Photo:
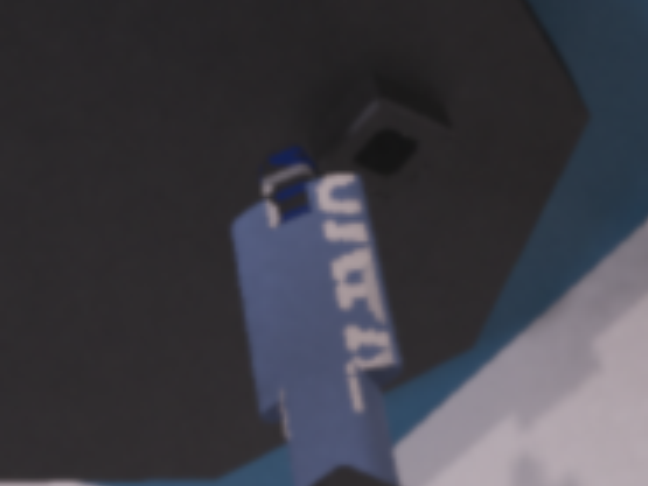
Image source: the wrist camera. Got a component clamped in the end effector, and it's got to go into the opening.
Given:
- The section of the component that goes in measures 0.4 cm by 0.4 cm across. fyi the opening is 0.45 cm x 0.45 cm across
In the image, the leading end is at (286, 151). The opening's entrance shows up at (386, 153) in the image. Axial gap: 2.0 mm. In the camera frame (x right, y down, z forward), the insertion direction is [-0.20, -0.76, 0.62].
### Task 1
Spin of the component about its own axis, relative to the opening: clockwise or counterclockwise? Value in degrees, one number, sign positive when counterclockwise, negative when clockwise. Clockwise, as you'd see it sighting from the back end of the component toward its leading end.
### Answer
-26.3
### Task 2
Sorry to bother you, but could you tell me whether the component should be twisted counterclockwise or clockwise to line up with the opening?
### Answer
Counterclockwise
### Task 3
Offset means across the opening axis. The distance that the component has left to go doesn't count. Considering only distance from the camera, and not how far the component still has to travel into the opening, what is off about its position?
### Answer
It is too close to the camera
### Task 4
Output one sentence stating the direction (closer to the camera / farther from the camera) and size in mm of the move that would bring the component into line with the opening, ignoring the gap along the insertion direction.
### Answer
Move it 6 mm farther from the camera.
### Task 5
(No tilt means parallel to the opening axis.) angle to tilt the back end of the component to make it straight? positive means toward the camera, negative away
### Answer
+3.3°
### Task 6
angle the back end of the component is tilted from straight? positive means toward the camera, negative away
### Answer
-3.3°
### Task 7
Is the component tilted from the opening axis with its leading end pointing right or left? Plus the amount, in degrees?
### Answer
right, 4.5°
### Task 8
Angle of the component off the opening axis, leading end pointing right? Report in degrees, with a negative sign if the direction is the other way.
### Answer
+4.5
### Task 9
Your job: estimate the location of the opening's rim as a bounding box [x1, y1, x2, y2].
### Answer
[349, 126, 423, 179]
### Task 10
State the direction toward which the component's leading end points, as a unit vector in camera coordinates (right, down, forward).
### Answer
[-0.14, -0.81, 0.57]
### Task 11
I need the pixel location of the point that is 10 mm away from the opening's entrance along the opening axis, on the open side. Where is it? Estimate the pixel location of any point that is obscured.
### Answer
(416, 238)
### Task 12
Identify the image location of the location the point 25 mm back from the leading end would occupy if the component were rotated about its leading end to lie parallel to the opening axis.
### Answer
(355, 390)
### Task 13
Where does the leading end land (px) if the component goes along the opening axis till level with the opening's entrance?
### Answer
(281, 135)
